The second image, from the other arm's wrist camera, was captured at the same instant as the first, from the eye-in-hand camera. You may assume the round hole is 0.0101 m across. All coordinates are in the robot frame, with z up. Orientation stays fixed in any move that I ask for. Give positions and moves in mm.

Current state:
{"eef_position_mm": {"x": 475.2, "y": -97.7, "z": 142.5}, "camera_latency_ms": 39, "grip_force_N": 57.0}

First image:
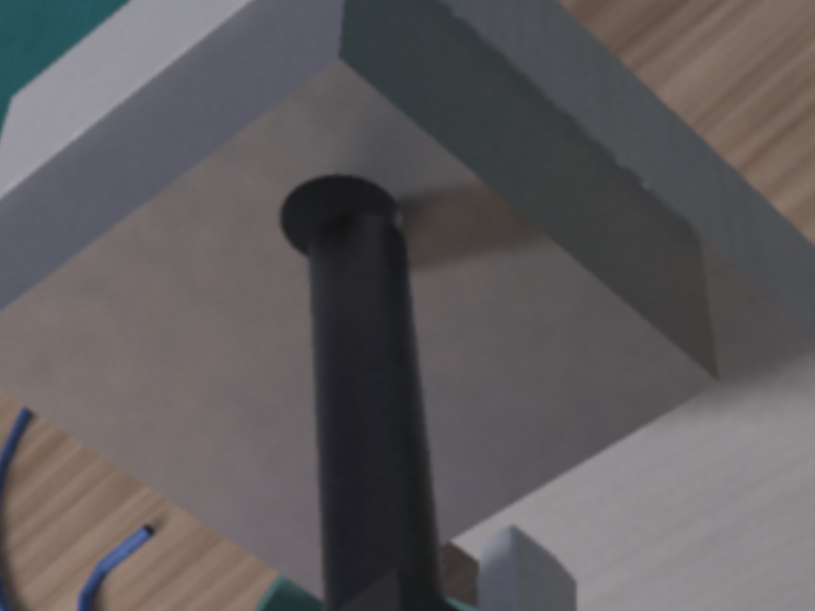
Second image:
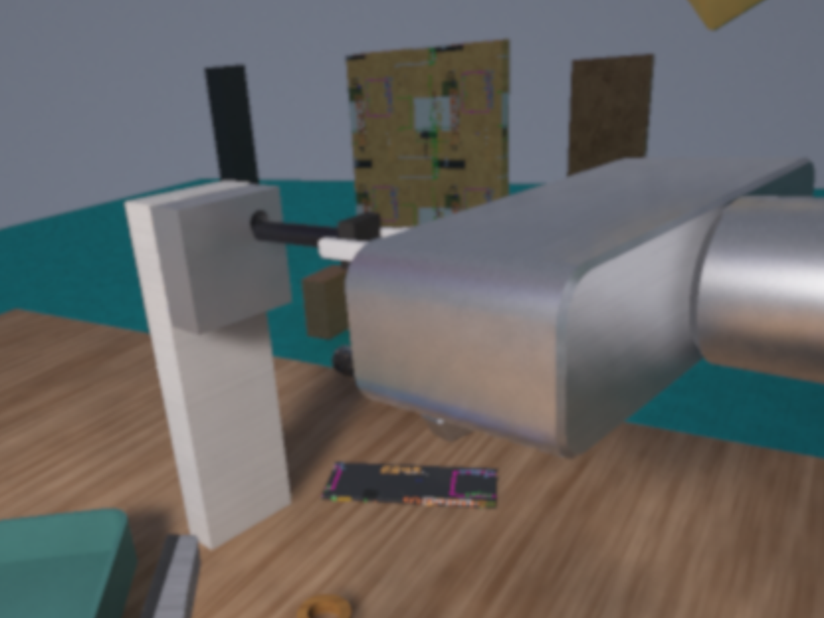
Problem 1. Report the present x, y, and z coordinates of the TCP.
{"x": 475.2, "y": -97.7, "z": 142.5}
